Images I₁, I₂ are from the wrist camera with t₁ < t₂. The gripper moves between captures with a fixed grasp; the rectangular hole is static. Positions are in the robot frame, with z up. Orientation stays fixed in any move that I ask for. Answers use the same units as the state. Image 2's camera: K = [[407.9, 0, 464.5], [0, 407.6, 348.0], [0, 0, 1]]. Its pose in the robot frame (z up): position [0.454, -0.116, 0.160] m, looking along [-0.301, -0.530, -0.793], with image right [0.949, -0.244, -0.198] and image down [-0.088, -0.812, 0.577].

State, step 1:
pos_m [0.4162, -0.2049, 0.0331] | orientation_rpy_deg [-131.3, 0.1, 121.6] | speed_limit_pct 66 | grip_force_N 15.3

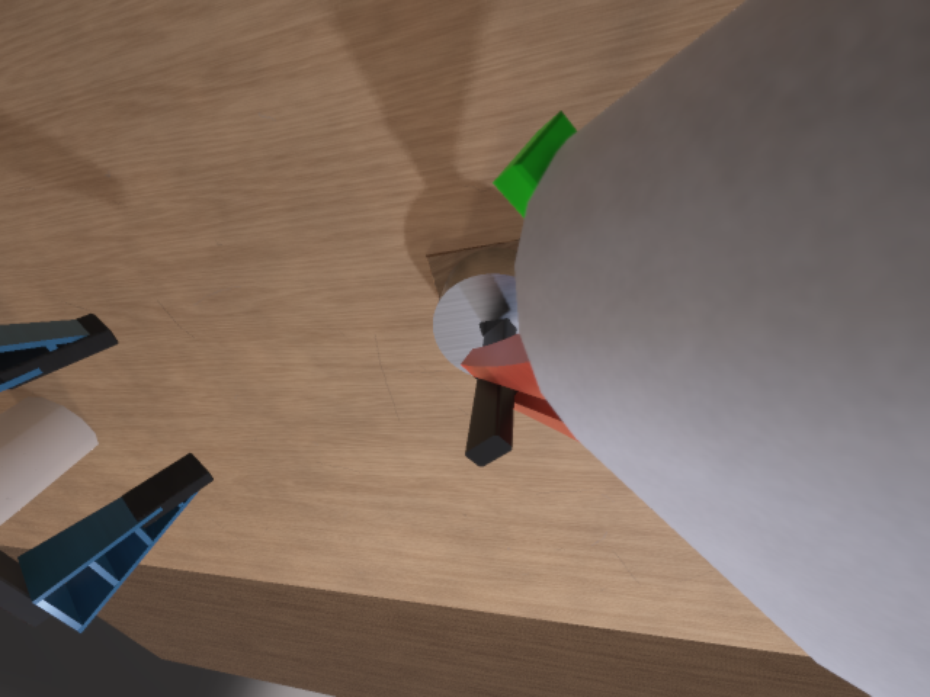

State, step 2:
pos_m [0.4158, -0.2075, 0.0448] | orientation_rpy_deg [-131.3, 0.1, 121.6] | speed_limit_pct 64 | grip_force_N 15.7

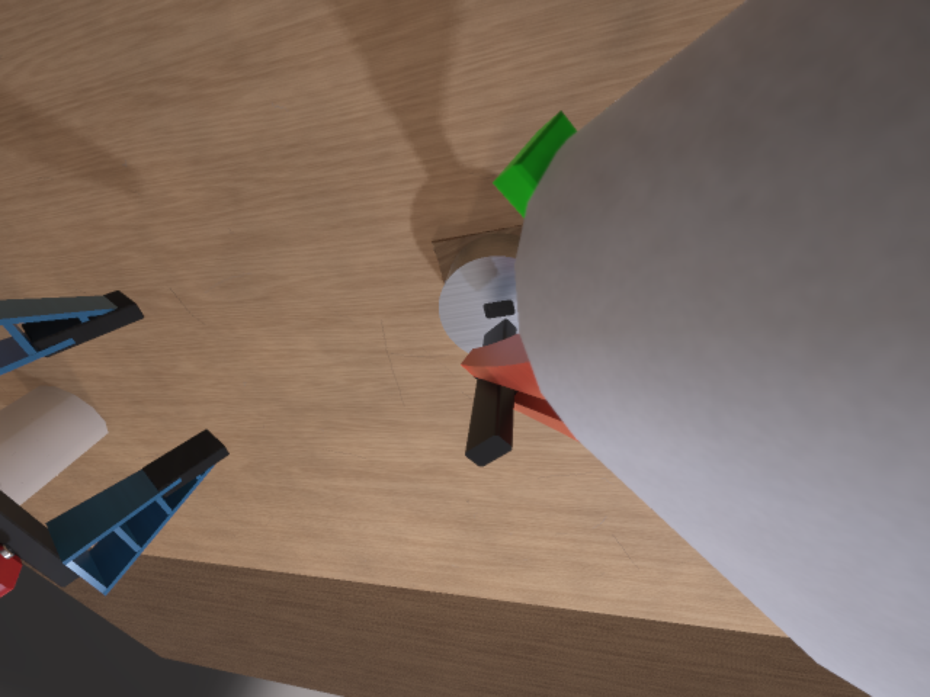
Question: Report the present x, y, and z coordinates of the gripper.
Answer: [0.4158, -0.2075, 0.0448]
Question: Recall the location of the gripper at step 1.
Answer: [0.4162, -0.2049, 0.0331]
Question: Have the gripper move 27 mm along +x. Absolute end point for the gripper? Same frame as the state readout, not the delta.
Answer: [0.4428, -0.2075, 0.0448]
